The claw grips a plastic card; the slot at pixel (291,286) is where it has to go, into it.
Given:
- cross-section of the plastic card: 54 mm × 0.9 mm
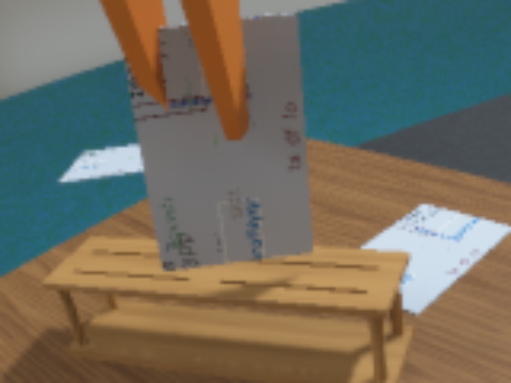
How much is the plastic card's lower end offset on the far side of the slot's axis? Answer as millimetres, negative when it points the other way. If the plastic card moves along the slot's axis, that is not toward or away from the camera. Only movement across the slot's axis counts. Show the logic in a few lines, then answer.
Tip at (238, 261), slot at (291, 286)
Gap along the axis ≈ 8.8 mm
Pushed straight in, it lands at (242, 282)
Its miss has a component of 12.6 px further from the camera
Scale that way ≈ 1.46 px/mm
Offset = 12.6 / 1.46 = 8.6 mm
Answer: +8.6
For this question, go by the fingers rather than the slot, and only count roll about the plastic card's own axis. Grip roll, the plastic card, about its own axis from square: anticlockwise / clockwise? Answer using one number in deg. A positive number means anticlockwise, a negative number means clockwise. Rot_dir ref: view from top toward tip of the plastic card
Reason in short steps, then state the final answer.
Across its tip, its midline runs from (167, 271) to (309, 252)
Square in the fingers, that would run from (174, 254) to (306, 270)
So it's rolled about 26° anticlockwise
Answer: +26
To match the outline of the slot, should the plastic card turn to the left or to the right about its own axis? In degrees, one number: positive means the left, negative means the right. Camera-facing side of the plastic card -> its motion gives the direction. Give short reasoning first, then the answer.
Across its tip, its midline runs from (167, 271) to (309, 252)
Matched to the slot, that would run from (174, 254) to (306, 270)
So it's rolled about 26° to the right
Answer: +26
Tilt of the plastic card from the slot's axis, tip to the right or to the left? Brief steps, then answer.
Tip at (238, 261)
50 mm back along its center line: (221, 129)
If it were straight, that would be at (212, 130)
The difference has a component of 9.0 px to the right
At about 3.1 px/mm, that's 9.0 / 3.1 = 2.9 mm
Its top leans asin(2.9 / 50) = 3° that way, so its tip points to the left
Answer: left
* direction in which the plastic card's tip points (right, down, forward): [0.04, 0.82, 0.57]
